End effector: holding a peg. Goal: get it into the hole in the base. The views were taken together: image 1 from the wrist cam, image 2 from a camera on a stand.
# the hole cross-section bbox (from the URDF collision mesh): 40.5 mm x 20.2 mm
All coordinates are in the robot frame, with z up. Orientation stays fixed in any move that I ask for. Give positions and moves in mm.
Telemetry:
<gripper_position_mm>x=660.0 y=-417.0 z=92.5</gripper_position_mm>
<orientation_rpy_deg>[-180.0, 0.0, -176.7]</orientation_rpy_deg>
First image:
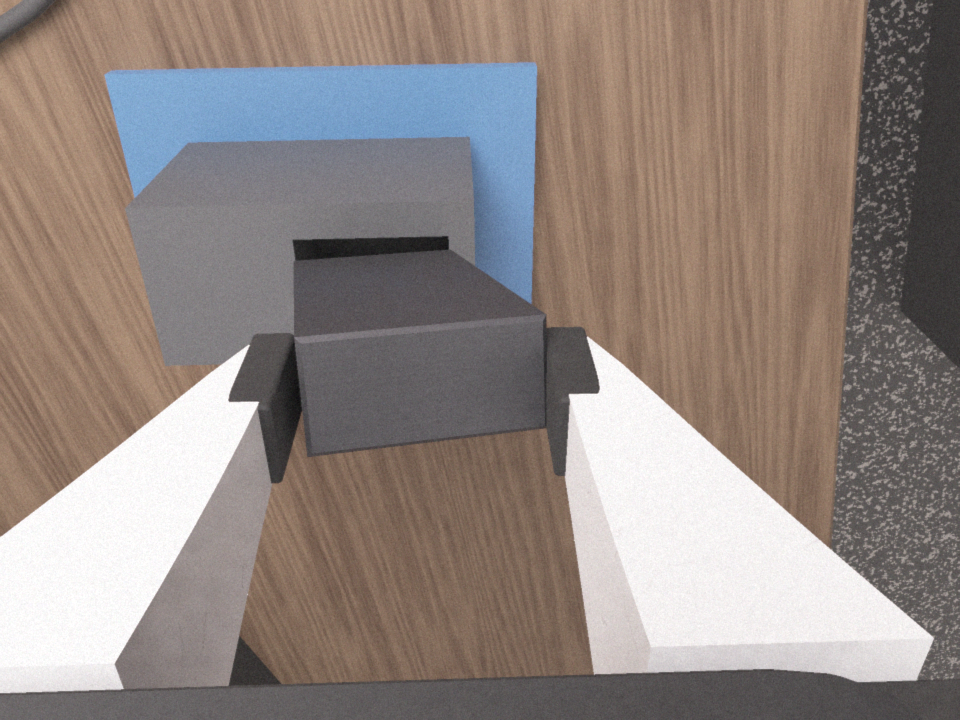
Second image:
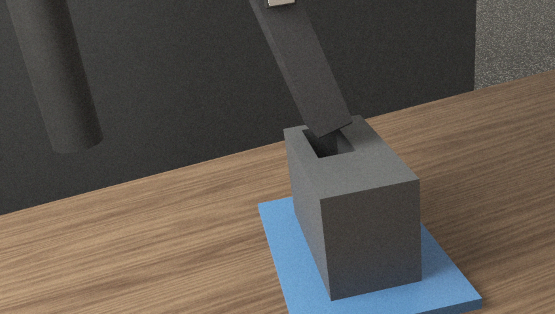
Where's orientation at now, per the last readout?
[-180.0, 0.0, -176.7]
